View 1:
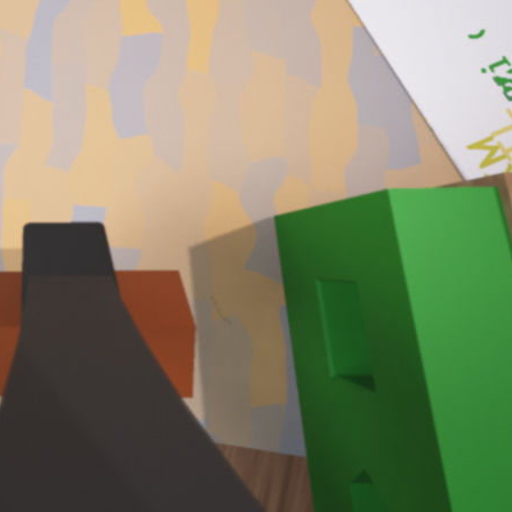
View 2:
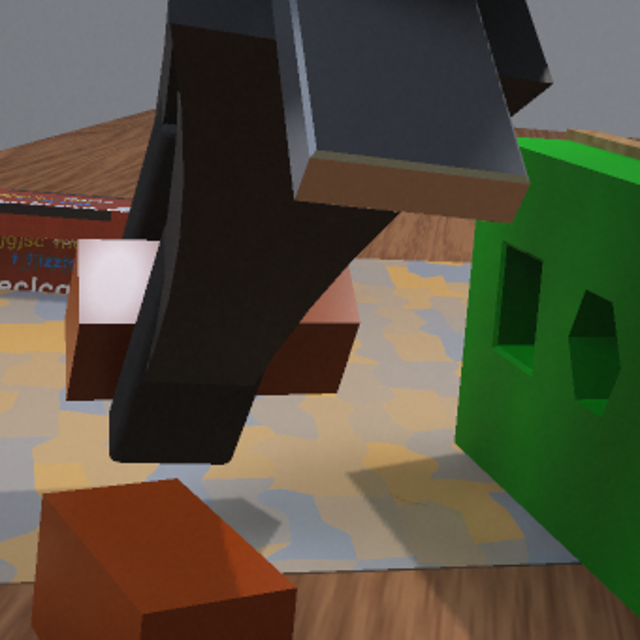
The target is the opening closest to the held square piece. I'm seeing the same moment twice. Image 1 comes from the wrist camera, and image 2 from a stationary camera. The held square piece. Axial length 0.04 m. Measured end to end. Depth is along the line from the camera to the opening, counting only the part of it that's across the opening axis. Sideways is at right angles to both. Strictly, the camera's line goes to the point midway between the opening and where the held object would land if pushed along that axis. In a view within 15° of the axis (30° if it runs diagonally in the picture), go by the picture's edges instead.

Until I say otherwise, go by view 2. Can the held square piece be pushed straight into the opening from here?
Not yet. Turn the held square piece 35.4 degrees counterclockwise, as seen from its tail end. Move the held square piece 2 mm toward the top of the picture. Then push it straight in.
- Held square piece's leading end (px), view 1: (185, 330)
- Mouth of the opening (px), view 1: (342, 332)
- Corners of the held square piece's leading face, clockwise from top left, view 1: (178, 269), (195, 326), (192, 398), (176, 334)
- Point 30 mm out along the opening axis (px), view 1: (185, 332)
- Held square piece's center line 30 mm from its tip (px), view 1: (36, 331)
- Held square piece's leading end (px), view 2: (340, 318)
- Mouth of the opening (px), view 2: (516, 305)
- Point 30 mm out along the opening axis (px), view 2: (339, 305)
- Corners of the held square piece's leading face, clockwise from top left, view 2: (344, 244), (360, 322), (337, 393), (322, 314)
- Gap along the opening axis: 30 mm
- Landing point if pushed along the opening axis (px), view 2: (515, 317)
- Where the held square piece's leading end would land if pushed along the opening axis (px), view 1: (338, 330)
